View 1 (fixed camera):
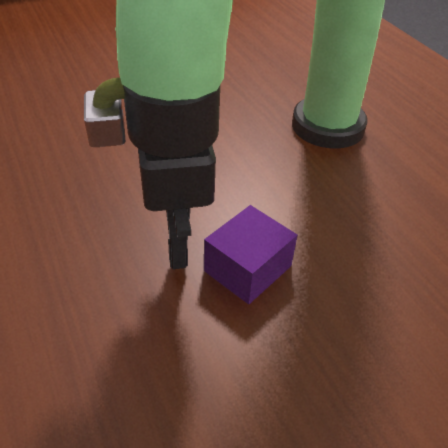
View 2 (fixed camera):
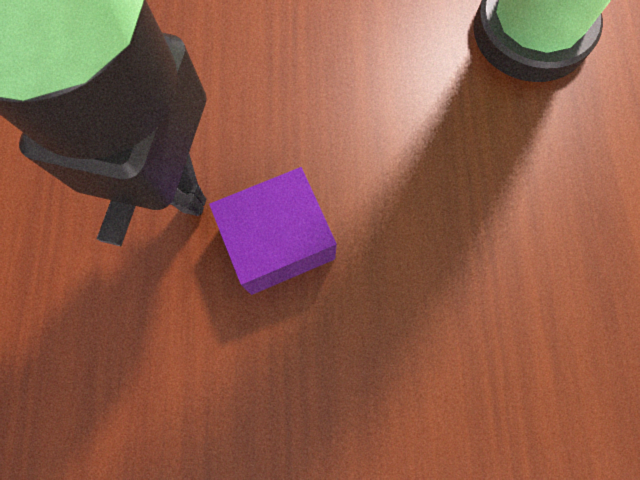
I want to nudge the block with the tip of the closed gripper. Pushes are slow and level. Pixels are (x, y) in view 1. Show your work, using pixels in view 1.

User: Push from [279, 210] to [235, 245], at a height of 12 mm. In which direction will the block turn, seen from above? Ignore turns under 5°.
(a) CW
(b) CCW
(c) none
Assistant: Center of mass: [249, 253]
Looking along the push, its line passes 20 mm right of the center of mass.
Pushing on the right turns it counterclockwise.
Answer: b
